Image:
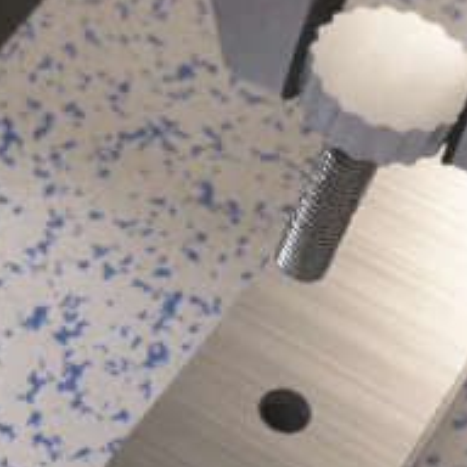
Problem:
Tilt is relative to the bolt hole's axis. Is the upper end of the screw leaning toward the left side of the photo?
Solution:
No

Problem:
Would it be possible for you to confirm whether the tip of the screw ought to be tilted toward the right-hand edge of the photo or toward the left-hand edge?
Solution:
It ought to be tilted toward the right-hand edge.

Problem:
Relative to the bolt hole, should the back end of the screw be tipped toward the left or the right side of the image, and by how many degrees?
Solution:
Toward the left side, 6.2 degrees

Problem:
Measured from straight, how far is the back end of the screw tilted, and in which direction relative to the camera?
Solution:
3.8°, toward the camera

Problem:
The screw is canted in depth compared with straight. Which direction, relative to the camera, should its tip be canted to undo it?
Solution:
Toward the camera

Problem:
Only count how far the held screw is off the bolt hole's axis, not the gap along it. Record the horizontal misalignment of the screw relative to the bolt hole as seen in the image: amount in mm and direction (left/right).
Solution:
2.3 mm left

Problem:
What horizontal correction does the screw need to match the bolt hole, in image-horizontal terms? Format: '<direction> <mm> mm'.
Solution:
right 2.3 mm

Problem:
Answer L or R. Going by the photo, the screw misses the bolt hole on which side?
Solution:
L

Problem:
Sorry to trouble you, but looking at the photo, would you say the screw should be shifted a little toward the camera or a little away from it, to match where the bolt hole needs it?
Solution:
toward

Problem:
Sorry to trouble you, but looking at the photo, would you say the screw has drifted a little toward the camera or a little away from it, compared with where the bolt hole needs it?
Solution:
away
